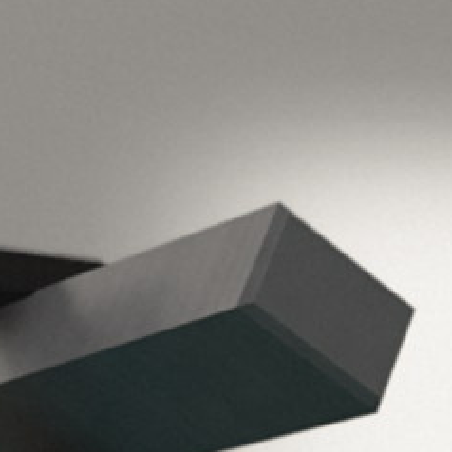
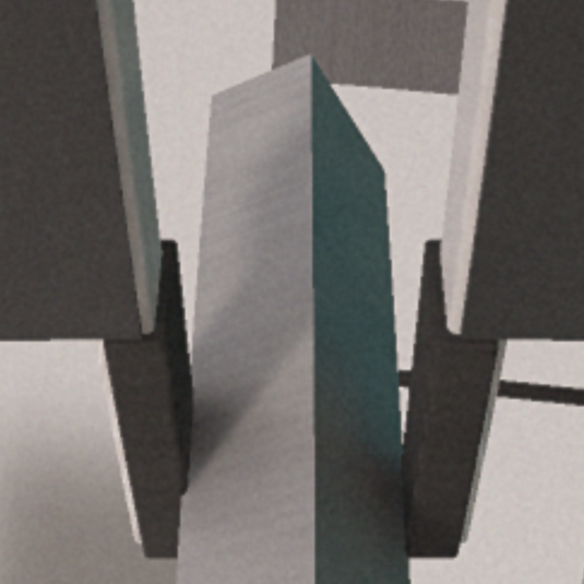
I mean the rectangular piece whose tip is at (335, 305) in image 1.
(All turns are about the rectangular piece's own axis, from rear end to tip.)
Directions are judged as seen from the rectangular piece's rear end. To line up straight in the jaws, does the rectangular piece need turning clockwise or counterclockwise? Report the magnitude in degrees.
27 degrees clockwise
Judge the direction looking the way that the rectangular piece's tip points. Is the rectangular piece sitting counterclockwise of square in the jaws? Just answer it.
Yes
